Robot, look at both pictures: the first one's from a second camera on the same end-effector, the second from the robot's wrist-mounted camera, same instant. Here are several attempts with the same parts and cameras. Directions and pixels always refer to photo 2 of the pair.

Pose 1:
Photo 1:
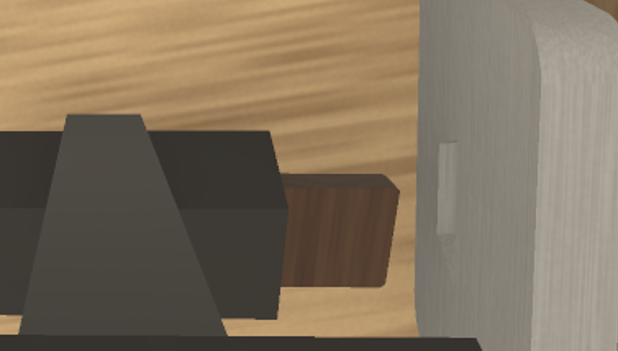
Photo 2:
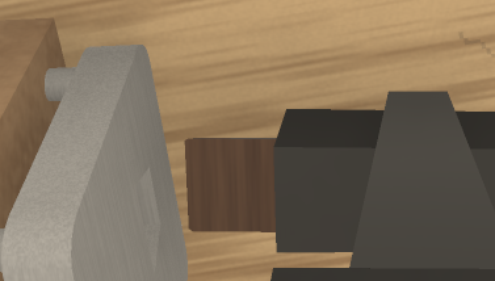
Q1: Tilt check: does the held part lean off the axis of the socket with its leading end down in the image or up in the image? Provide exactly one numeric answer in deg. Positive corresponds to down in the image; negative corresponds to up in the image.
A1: -3

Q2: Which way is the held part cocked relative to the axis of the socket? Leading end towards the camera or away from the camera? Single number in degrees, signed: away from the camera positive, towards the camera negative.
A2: 0

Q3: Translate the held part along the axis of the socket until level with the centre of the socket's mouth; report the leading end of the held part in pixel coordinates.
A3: x=149, y=179

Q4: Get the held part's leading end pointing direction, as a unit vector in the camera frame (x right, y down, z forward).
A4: [-1.00, 0.00, 0.00]

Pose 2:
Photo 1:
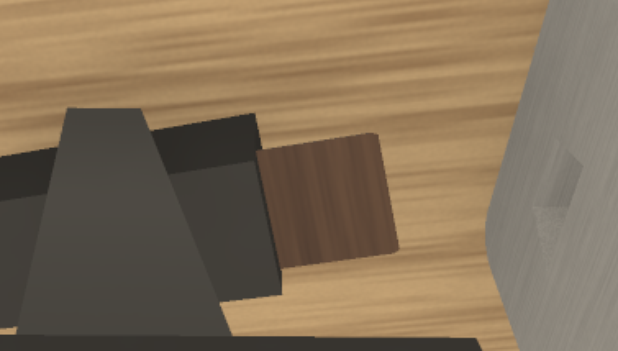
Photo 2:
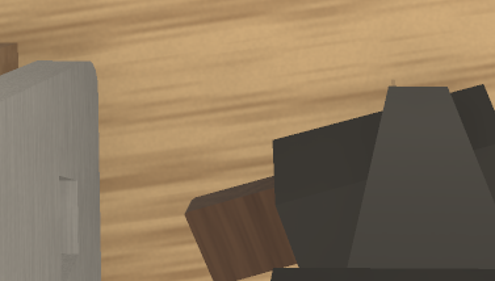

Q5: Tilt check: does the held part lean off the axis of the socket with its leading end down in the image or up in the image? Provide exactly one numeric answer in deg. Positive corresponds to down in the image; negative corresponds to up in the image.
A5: 15

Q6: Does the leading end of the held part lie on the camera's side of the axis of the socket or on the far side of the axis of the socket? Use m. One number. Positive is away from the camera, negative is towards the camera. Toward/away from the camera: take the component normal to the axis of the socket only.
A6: 0.0009

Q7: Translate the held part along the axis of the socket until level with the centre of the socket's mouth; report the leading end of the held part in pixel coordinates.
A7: x=70, y=236

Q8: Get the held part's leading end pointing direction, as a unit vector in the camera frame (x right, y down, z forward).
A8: [-0.96, 0.26, -0.02]
